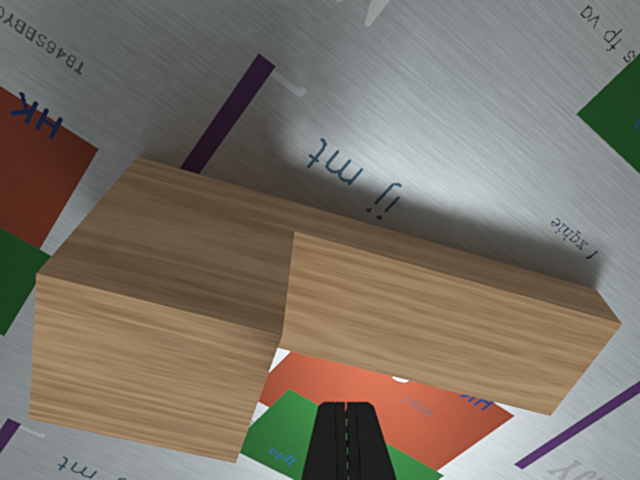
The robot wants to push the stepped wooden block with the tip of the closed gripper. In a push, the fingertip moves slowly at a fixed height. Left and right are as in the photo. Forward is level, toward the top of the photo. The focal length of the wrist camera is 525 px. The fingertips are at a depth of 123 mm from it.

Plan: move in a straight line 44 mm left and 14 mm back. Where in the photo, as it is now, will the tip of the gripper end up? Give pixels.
(166, 444)

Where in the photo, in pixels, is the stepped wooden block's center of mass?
(287, 304)

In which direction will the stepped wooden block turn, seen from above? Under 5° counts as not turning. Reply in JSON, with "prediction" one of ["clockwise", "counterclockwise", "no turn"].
{"prediction": "clockwise"}

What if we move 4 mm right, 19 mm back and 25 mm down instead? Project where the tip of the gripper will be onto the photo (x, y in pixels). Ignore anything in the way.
(355, 387)

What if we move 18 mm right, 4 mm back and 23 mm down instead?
(407, 351)
